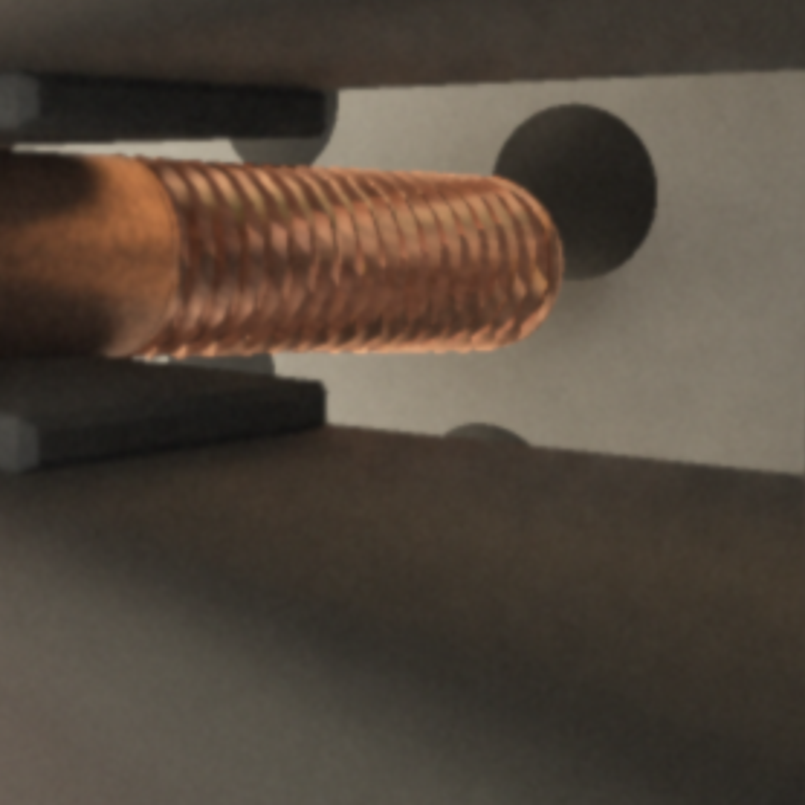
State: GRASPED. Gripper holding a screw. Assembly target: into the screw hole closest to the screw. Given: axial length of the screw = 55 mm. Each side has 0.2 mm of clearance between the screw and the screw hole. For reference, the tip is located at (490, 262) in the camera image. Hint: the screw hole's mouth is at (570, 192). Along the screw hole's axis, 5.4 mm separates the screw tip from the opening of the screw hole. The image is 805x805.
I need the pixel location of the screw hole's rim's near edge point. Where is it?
(657, 188)
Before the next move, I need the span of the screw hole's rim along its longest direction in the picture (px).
177 px
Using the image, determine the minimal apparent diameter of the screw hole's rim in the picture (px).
166 px
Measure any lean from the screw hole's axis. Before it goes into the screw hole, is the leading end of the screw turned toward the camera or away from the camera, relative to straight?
toward
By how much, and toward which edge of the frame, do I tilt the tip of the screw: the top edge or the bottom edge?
2° toward the top edge
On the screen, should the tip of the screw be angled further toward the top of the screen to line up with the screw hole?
Yes
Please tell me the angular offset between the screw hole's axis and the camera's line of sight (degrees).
31°
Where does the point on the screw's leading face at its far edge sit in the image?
(421, 263)
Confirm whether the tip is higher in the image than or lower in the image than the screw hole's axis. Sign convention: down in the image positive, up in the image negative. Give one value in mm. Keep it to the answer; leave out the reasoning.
4.0
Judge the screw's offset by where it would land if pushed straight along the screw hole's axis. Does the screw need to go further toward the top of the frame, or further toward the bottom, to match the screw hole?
Further toward the top
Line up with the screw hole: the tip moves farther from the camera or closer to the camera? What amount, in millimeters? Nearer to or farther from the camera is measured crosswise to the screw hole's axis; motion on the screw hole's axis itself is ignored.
Closer, 1.8 mm
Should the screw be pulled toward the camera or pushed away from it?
pulled
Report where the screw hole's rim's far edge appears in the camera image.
(491, 195)
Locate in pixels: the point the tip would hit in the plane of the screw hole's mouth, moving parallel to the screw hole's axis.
(545, 260)
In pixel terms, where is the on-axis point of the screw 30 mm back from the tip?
(74, 254)
